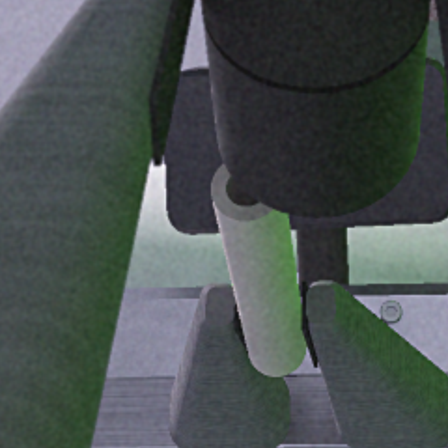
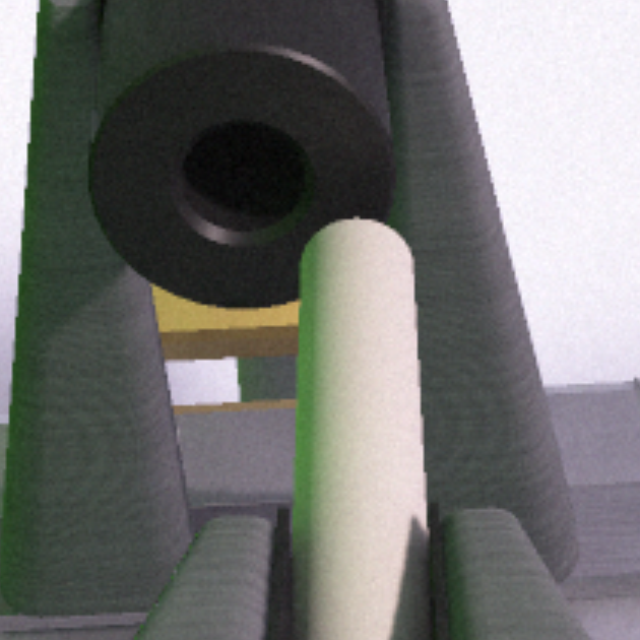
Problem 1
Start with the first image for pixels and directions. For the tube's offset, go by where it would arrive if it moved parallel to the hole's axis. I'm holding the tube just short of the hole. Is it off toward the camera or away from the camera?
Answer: It's off toward the camera.
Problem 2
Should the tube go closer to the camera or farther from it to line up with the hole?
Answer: Farther
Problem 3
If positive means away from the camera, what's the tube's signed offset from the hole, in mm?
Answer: -4.0 mm
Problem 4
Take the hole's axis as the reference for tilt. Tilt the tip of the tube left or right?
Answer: Right
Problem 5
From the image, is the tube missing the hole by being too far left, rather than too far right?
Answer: Yes
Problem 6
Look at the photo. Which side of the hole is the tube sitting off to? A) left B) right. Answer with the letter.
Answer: A
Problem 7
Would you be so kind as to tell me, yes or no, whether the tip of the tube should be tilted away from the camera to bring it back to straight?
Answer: Yes
